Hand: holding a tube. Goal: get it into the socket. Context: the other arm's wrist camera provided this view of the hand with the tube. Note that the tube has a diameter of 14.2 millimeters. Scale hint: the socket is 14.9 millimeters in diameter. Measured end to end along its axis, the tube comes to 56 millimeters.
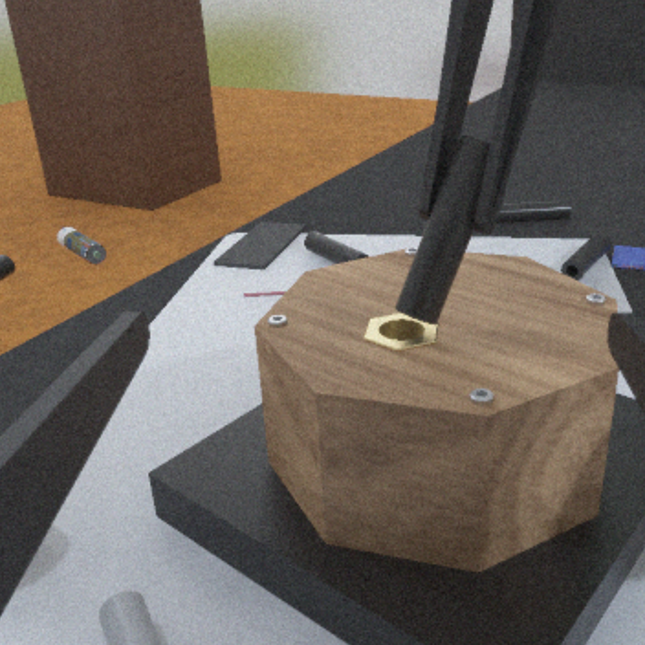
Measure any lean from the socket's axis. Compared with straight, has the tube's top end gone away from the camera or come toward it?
Away

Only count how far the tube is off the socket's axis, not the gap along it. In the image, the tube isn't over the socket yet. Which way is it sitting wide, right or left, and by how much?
Right, 5 mm

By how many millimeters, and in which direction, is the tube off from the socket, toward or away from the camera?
2 mm toward the camera

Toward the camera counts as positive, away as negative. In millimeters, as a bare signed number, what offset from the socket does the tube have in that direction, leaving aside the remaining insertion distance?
2

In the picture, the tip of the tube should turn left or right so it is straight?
right

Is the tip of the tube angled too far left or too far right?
Too far left
